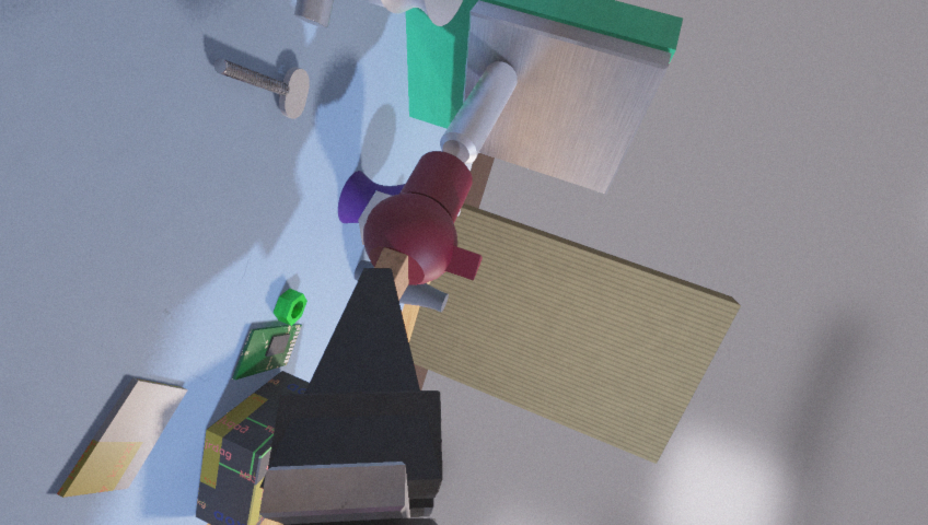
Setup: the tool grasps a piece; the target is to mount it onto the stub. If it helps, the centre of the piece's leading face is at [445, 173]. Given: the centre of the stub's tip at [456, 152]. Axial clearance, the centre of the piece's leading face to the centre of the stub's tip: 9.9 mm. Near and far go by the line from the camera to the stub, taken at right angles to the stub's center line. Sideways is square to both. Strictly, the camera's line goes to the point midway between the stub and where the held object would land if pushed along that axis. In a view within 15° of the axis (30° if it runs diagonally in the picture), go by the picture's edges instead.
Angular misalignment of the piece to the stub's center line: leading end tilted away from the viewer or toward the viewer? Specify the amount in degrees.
1 degree away

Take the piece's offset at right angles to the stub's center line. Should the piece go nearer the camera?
Yes

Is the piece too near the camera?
No

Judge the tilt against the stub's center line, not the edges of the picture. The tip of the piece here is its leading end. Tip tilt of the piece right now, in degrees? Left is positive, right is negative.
+3°
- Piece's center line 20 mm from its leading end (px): [425, 212]
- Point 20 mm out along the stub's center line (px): [434, 187]
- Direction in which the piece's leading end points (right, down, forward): [0.32, -0.77, 0.55]
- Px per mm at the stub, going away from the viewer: 1.9
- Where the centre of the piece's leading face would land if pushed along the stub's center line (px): [455, 156]
